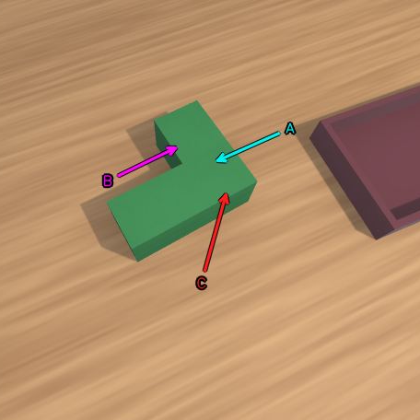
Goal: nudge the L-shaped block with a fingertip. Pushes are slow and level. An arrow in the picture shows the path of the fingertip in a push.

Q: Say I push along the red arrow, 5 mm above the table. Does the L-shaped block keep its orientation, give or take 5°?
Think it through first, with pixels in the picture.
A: The push goes from (204, 270) to (225, 195).
In the picture, it goes mostly up.
The center of mass is at (184, 182). Projected to the push's height, it's at (184, 189).
The push's line passes right of the center of mass.
Pushing up, right of the center of mass, turns it counterclockwise.
Answer: No.
